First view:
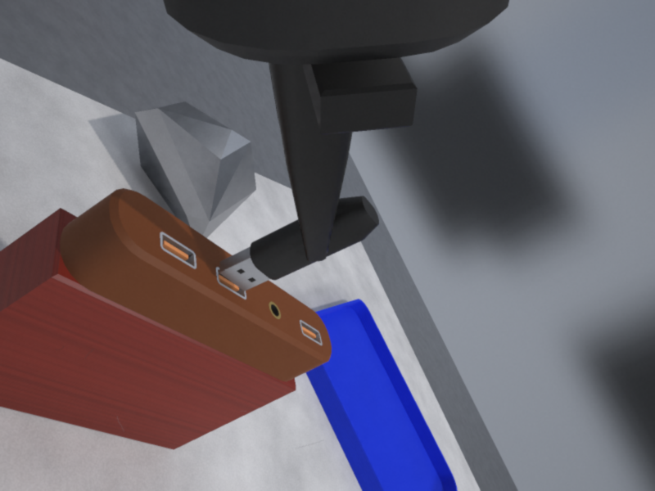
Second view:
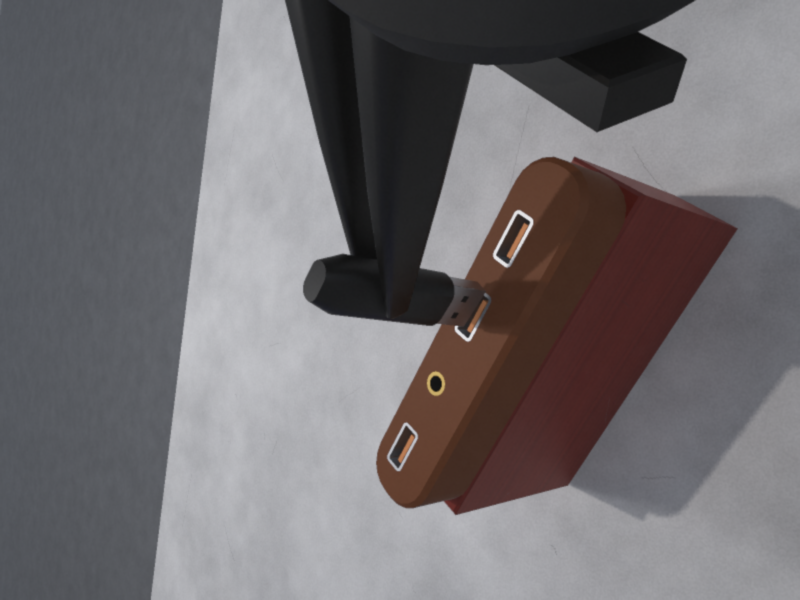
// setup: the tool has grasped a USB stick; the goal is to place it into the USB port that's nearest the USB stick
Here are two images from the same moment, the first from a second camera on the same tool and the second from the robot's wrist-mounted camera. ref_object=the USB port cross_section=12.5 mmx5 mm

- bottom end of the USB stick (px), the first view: (231, 276)
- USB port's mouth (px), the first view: (231, 283)
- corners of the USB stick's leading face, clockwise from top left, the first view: (219, 261), (244, 280), (244, 291), (218, 273)
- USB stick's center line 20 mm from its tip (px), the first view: (285, 251)
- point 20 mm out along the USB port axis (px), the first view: (282, 253)
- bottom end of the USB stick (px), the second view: (470, 304)
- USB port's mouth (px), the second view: (472, 314)
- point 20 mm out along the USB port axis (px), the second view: (421, 311)
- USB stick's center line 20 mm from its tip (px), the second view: (413, 295)
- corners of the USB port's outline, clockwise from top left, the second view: (477, 289), (489, 299), (468, 339), (456, 328)
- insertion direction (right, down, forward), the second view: [0.71, 0.05, 0.70]
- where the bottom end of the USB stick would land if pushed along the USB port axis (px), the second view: (476, 304)
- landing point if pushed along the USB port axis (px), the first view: (225, 280)
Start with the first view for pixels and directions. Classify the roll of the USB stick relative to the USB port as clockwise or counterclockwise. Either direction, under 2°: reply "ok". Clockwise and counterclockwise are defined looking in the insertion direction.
clockwise
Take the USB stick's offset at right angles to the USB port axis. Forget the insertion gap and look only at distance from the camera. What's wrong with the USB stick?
Too close to the camera.
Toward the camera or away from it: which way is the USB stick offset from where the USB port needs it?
Toward
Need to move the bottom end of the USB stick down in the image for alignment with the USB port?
yes
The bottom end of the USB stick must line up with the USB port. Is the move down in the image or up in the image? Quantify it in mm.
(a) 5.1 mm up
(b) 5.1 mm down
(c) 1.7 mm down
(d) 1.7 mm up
c
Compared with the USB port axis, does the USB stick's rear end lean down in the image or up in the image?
down
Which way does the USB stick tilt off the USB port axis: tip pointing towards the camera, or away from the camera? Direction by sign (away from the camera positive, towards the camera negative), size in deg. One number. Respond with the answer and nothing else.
4
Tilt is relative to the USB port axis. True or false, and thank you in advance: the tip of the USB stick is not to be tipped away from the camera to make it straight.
True
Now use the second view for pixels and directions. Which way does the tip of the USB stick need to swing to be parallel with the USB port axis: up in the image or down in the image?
up
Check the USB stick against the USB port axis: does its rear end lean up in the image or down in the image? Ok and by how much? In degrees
3° up
